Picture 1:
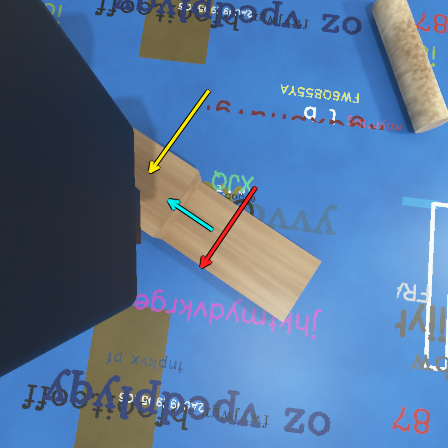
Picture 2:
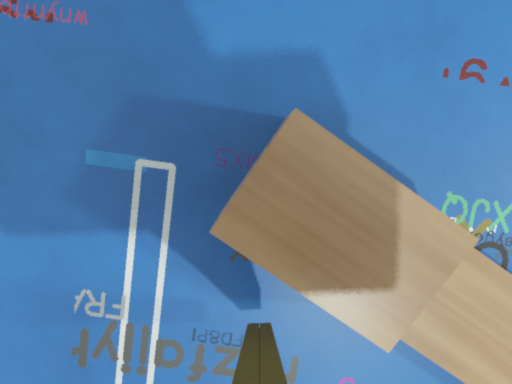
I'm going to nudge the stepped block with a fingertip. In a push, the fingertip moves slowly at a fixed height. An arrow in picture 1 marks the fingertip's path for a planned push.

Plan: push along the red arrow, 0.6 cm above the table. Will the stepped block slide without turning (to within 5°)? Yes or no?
No
